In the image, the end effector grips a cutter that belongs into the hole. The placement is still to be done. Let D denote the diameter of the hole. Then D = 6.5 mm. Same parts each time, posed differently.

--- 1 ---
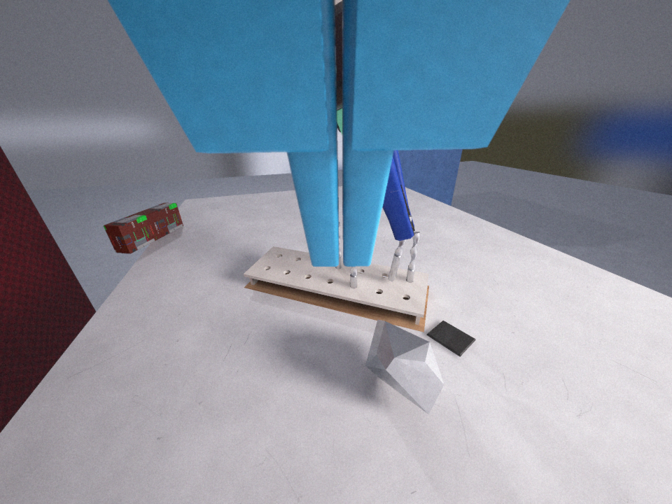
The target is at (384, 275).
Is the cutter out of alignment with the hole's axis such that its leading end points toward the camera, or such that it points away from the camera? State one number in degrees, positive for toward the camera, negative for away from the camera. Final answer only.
-5
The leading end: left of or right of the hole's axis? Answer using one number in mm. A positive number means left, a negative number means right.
-6.1
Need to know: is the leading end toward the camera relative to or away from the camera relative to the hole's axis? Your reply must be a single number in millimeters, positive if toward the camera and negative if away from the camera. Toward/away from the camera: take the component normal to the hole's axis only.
8.6
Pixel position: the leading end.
(391, 279)
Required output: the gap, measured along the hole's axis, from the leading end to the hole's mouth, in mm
3.1 mm

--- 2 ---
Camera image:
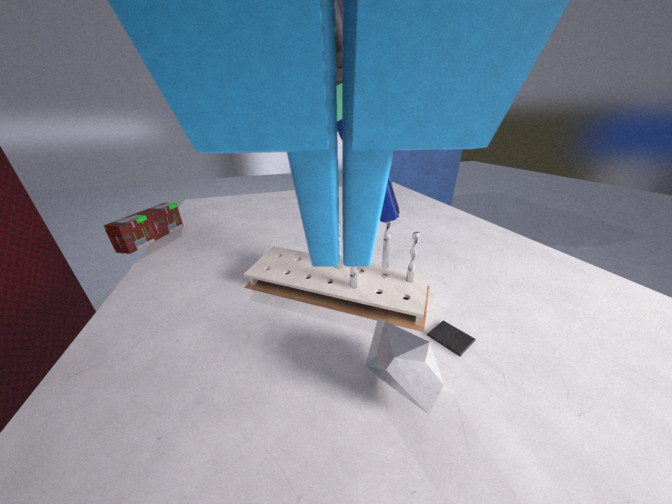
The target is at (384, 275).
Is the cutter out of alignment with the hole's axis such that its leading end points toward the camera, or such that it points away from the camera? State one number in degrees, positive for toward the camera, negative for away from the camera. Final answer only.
0
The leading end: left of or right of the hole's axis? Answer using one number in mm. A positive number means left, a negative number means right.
0.0
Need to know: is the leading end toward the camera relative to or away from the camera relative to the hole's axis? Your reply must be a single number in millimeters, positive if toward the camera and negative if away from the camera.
0.0
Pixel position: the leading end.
(385, 266)
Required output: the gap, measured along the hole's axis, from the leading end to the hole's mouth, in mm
10.2 mm

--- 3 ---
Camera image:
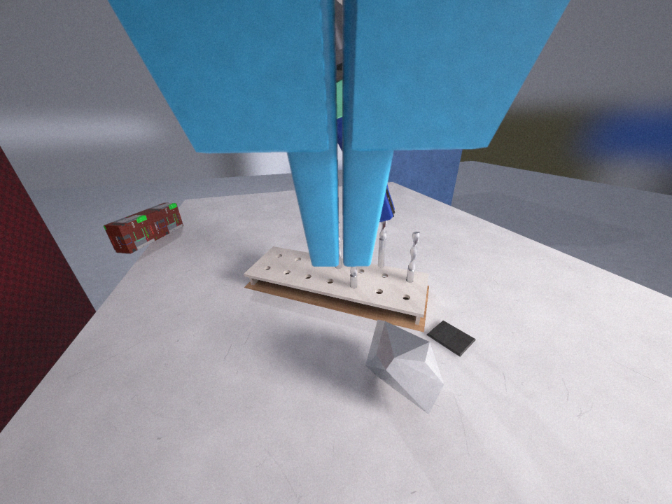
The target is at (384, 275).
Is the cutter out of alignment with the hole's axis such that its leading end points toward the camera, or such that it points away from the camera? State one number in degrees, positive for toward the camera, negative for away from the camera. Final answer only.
0
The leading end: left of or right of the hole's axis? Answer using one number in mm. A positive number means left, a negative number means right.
3.6
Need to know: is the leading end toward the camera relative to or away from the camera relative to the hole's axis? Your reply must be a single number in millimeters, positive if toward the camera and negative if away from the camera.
-0.5
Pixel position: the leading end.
(381, 266)
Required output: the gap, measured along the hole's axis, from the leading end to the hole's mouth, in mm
10.1 mm

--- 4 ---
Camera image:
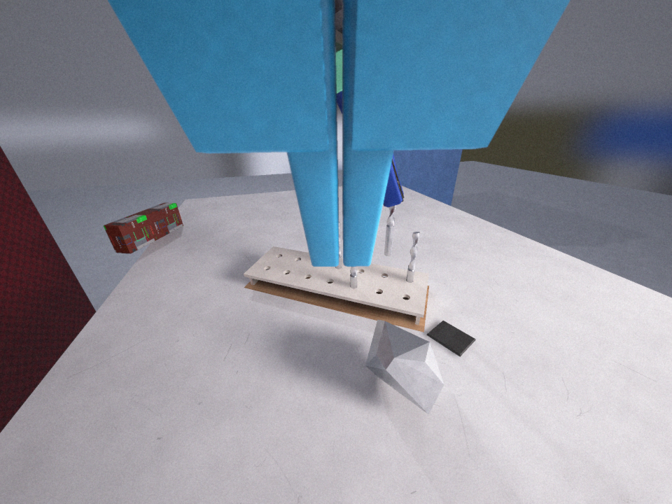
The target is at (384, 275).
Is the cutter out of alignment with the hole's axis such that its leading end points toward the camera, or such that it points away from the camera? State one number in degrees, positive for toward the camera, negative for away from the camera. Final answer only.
-2
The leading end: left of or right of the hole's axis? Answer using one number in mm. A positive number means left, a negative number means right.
-1.4
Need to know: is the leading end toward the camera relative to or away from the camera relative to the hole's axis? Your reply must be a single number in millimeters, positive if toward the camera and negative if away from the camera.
2.0
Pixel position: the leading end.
(387, 254)
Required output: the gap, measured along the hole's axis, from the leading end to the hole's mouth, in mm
24.7 mm

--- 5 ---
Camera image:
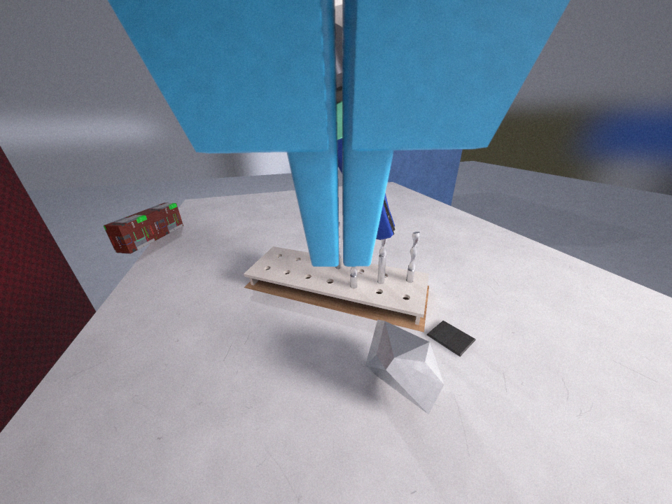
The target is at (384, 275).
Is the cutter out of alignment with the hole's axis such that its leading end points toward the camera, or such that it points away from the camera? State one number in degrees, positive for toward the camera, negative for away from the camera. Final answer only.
1
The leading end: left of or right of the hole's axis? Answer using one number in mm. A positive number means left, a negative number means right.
2.8
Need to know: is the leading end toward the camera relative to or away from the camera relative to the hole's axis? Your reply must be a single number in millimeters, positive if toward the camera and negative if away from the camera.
10.4
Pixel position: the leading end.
(380, 282)
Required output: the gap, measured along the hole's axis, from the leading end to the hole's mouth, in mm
0.2 mm

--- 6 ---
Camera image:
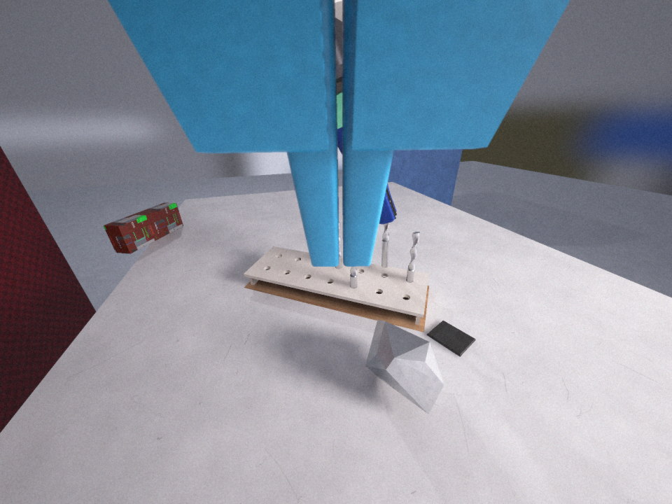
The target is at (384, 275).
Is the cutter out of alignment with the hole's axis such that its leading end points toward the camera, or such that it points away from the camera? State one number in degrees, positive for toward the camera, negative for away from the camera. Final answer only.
-1
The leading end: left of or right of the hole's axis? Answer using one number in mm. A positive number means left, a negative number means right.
0.4
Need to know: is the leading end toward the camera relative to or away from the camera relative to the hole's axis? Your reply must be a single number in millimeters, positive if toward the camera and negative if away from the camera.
-7.0
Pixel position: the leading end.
(384, 266)
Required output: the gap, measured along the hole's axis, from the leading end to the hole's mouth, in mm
5.5 mm

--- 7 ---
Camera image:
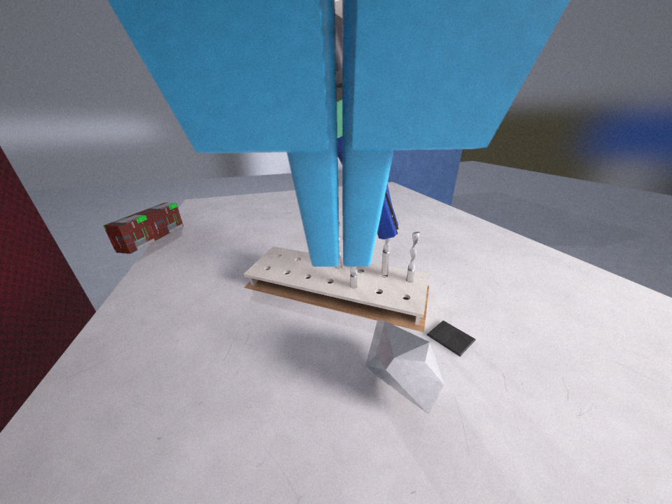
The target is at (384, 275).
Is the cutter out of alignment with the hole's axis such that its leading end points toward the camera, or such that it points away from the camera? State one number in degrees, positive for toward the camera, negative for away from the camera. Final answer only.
-12
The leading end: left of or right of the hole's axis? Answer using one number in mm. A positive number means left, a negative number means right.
-0.1
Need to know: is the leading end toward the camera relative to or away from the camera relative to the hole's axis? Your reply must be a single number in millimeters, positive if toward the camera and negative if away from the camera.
-0.1
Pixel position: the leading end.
(384, 273)
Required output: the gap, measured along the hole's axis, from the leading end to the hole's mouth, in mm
2.9 mm
